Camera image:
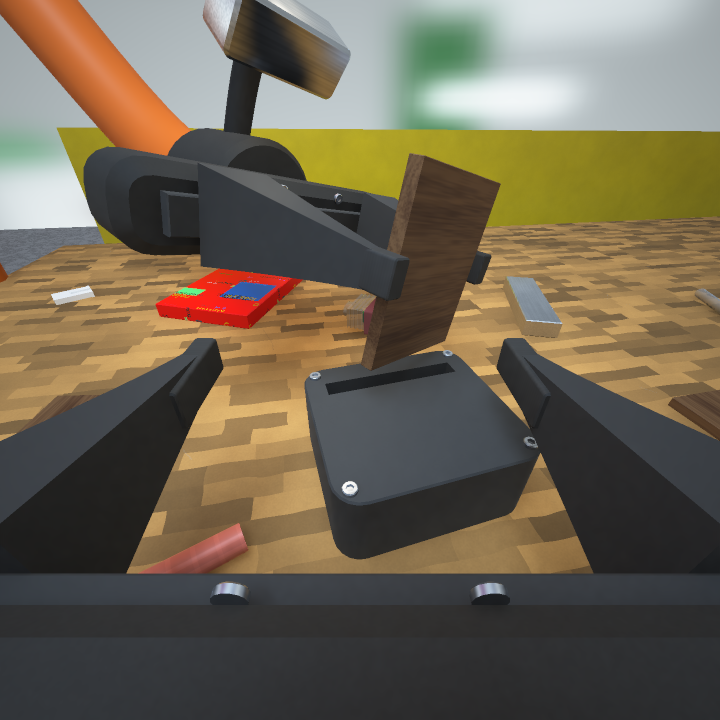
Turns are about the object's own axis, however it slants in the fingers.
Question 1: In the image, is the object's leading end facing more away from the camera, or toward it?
away
